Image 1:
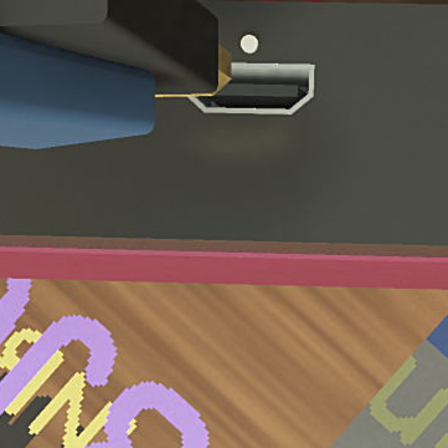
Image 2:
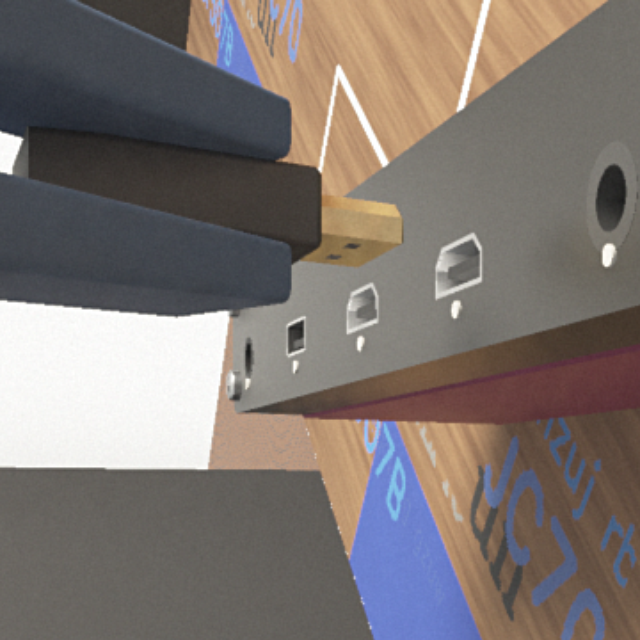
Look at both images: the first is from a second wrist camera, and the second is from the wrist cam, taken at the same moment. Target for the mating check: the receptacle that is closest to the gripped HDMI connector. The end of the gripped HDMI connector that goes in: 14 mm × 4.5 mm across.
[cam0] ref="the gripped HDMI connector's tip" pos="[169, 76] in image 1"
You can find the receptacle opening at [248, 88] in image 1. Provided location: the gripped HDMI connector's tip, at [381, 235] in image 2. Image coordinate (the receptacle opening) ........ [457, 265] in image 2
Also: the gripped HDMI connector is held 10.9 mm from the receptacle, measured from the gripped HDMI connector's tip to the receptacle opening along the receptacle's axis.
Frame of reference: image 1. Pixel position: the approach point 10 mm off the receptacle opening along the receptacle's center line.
[224, 67]
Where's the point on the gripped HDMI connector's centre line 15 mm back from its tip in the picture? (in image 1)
[112, 41]
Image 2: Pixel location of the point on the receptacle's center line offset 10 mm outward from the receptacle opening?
[374, 257]
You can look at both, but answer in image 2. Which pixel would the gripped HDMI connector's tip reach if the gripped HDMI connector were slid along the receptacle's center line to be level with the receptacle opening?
[475, 245]
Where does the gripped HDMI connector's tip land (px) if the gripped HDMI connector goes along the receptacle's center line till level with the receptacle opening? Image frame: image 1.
[200, 99]
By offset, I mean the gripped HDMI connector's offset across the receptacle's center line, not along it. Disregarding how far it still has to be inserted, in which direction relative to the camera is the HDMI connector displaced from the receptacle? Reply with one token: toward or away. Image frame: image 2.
toward
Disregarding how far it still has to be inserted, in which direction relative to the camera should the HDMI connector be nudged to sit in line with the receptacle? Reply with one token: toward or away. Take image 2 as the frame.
away
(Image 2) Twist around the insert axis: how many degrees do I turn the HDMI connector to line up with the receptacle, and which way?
2°, clockwise
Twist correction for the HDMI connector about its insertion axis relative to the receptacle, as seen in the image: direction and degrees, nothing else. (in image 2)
clockwise 2°
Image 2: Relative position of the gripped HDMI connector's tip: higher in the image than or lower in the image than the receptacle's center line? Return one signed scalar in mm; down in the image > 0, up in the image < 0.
-2.5
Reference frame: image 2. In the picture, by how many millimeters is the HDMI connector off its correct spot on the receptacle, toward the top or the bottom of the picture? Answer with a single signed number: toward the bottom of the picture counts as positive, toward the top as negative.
-2.5 mm
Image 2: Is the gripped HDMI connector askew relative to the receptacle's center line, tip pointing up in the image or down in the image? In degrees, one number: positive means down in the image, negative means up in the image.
1
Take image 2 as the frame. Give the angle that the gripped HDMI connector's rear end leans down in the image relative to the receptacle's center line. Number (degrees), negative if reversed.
-1
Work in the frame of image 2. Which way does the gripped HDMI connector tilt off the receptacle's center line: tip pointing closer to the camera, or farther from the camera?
farther
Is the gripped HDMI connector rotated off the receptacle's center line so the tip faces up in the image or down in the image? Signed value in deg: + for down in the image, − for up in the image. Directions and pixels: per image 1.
-1
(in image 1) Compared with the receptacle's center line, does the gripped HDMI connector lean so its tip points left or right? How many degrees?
2° right
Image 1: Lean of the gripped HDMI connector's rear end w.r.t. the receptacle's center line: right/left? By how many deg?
2° left
